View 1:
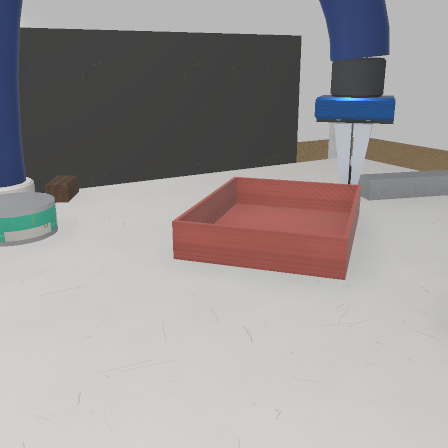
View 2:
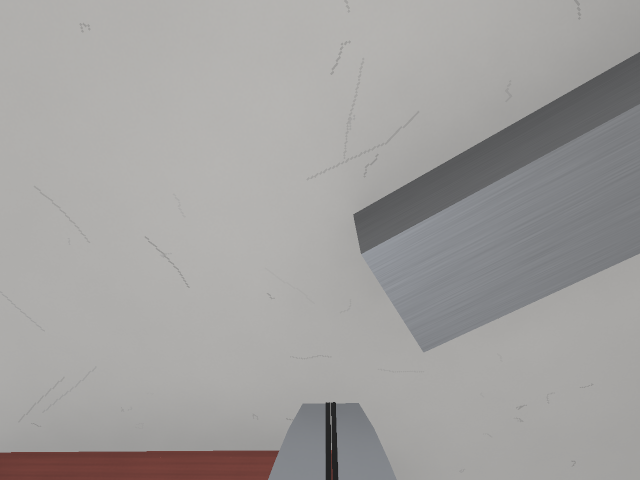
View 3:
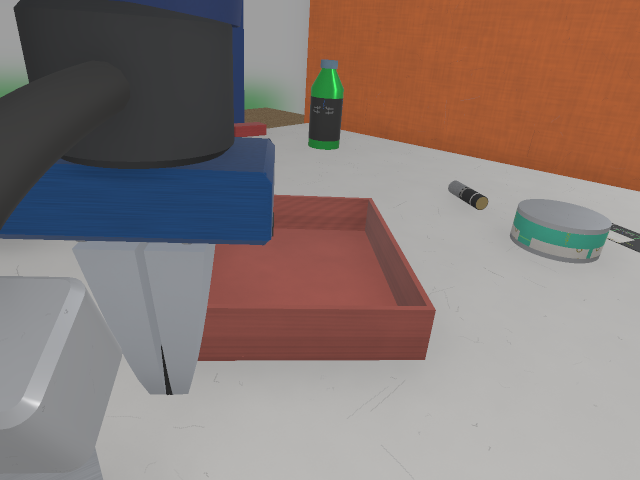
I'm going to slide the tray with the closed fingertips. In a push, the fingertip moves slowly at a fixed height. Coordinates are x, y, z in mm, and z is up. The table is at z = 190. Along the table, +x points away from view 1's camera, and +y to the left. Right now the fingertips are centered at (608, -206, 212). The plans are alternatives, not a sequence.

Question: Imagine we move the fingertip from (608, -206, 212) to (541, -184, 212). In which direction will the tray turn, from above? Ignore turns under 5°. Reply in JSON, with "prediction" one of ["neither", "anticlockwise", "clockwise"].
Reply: {"prediction": "clockwise"}

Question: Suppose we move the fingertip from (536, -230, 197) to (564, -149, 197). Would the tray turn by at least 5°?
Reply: Yes

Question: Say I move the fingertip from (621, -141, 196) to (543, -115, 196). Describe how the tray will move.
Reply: It slides along with almost no turn.

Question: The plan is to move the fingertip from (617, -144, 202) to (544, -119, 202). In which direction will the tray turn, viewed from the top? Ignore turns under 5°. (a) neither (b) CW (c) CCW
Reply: a

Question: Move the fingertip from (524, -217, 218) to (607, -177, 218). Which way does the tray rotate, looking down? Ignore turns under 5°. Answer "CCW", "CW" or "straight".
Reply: CCW

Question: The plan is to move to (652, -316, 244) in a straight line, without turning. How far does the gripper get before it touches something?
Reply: All the way

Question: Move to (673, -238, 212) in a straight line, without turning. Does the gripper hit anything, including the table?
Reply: Yes
